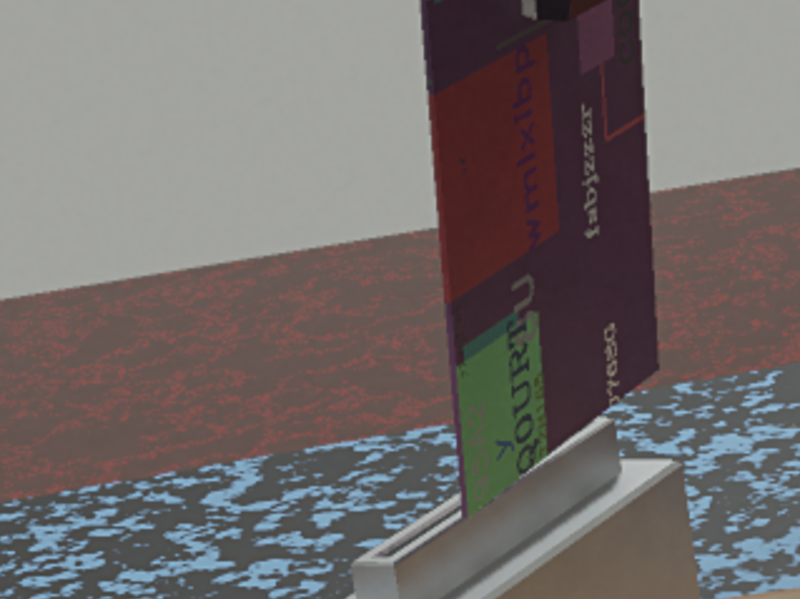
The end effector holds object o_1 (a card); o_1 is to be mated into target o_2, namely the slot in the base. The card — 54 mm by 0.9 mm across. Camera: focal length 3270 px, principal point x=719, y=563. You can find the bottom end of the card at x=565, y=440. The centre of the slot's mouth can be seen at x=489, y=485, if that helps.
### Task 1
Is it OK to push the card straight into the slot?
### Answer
No. Swing the card's tail end 4 degrees to the left and 6 degrees further from the camera, pivoting on its leading end. Move the card 11 mm to the left and 5 mm nearer to the camera. Then slide it straight in.
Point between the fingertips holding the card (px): x=543, y=4
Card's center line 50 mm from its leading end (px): x=540, y=68
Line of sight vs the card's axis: 68 degrees
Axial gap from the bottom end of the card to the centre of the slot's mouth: 3 mm
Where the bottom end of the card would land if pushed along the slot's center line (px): x=569, y=464
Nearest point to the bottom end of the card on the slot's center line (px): x=485, y=461
